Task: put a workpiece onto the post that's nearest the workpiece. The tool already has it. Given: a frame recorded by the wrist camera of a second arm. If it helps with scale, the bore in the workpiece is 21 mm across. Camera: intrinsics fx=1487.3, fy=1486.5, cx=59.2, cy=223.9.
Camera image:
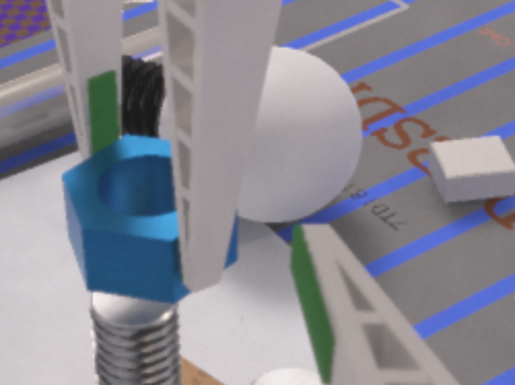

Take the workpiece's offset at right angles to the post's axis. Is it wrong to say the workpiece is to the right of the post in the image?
No
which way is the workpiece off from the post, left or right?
right
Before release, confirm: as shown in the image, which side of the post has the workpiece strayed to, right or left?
Right
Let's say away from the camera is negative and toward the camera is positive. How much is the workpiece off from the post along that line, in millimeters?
+2.9 mm
